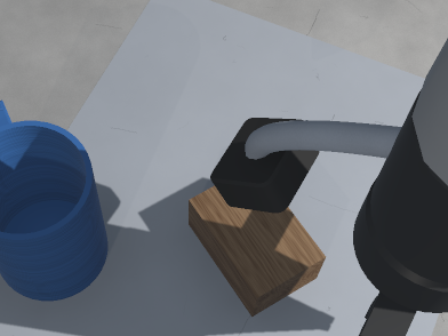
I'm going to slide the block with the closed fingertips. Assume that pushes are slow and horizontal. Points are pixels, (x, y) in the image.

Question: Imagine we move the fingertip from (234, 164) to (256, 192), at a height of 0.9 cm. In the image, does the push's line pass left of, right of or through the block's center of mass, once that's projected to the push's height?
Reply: Right of it

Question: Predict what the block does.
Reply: It slides, and turns clockwise by about 10° (seen from above).
